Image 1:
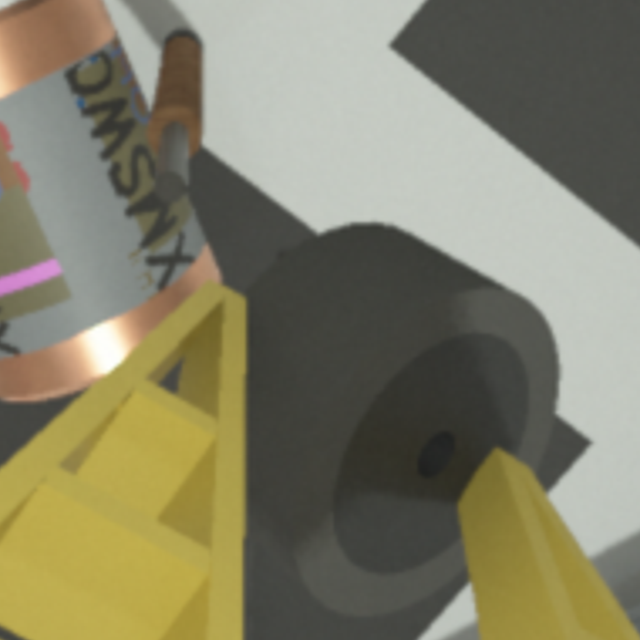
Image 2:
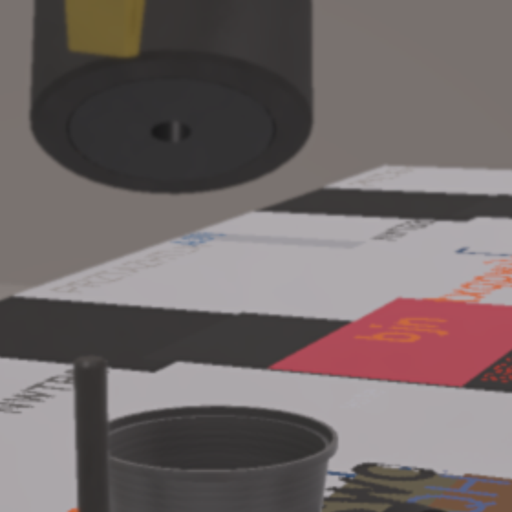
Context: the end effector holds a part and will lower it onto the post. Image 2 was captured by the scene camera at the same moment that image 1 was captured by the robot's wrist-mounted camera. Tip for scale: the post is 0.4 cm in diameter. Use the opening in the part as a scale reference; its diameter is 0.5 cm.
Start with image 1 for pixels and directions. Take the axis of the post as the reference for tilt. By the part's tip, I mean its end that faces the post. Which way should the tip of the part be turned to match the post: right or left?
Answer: Right
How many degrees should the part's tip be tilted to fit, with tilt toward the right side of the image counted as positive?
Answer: 32°
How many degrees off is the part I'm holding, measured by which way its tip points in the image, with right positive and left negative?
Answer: -32°
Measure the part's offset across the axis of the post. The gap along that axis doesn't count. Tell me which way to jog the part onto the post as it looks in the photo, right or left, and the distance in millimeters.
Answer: Left, 16 millimeters
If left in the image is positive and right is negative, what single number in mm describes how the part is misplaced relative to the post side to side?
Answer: -16 mm
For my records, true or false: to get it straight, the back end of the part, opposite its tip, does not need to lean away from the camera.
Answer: True
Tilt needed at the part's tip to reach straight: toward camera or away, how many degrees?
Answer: Away, 13°
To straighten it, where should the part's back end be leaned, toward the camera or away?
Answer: It should be leaned toward the camera.
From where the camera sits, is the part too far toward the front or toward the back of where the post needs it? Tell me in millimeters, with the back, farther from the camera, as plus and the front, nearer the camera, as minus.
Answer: +15 mm
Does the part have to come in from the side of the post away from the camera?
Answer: Yes
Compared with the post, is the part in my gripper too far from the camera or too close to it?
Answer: It's too far from the camera.
